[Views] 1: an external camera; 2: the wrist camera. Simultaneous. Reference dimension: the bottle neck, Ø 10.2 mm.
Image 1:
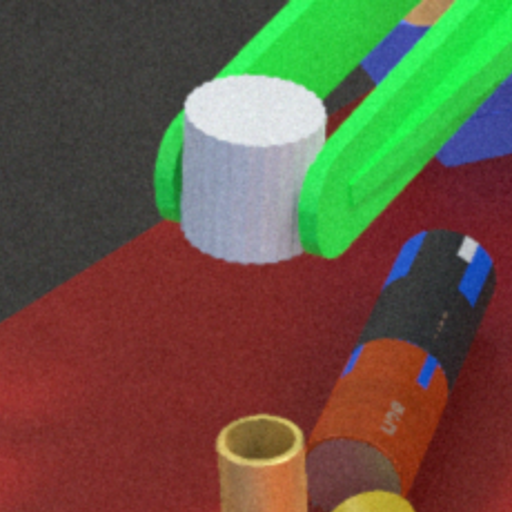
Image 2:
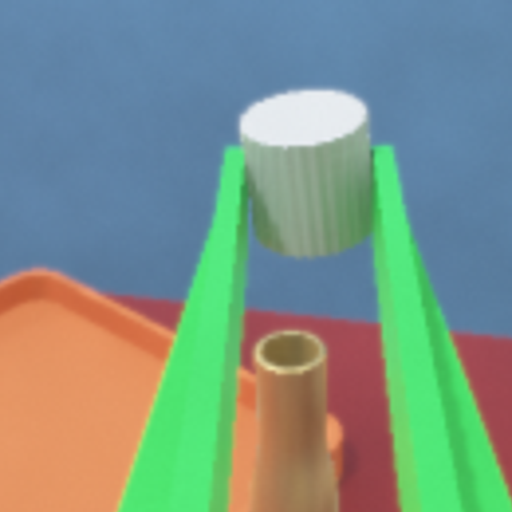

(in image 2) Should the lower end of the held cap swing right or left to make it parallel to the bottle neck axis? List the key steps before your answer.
Lower end at (315, 224)
10 mm back along its center line: (307, 155)
If it were straight, that would be at (313, 154)
The difference has a component of 6.7 px left
At about 7.97 px/mm, that's 6.7 / 7.97 = 0.8 mm
Its rear end leans asin(0.8 / 10) = 5° that way, so its lower end points right
Answer: Left
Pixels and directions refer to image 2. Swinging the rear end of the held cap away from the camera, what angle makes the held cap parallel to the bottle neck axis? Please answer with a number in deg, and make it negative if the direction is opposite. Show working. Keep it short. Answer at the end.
Lower end at (315, 224)
10 mm back along its center line: (307, 155)
If it were straight, that would be at (313, 154)
The difference has a component of 1.0 px towards the camera
At about 3.43 px/mm, that's 1.0 / 3.43 = 0.3 mm
Its rear end leans asin(0.3 / 10) = 2° that way, so its lower end points away from the camera
Answer: 2
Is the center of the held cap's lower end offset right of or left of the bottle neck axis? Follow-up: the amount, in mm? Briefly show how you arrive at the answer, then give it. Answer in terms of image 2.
Lower end at (315, 224), bottle neck at (290, 350)
Gap along the axis ≈ 24.3 mm
Pushed straight on, it lands at (317, 380)
Its miss has a component of 26.5 px right
Scale that way ≈ 7.17 px/mm
Offset = 26.5 / 7.17 = 3.7 mm
Answer: 3.7 mm right
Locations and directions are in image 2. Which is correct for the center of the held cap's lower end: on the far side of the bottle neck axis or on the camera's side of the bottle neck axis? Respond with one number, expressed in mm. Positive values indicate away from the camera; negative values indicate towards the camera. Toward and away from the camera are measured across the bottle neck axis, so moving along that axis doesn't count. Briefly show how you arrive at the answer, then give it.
Image 2: lower end at (315, 224), bottle neck at (290, 350)
Image 1: lower end at (250, 226), bottle neck at (260, 439)
Let g be the gap along the axis, d the offset away from image 2's camera, and s the offset to the right in image 2
s ≈ 3.7 mm
In image 2 it looks 15.8 mm out along the axis: 0.83 g + 0.56 d - 0.01 s = 15.8
In image 1 it looks 24.6 mm out along the axis: 0.81 g - 0.51 d + 0.28 s = 24.6
Solving: g = 24.3 mm, d = -7.7 mm
Answer: -7.7
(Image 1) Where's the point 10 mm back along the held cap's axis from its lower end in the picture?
(253, 151)
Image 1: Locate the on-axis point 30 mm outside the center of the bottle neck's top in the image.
(247, 221)
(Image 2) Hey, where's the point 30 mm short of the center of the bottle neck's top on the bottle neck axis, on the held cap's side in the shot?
(285, 160)
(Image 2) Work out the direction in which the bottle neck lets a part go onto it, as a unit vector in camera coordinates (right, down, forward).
[0.01, 0.92, 0.40]
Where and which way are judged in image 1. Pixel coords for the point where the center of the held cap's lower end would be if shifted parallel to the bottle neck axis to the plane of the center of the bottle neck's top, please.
(260, 399)
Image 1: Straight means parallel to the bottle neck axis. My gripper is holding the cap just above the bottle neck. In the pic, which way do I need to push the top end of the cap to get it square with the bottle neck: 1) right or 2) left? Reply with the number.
2
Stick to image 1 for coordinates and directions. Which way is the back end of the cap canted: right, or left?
It's canted right.
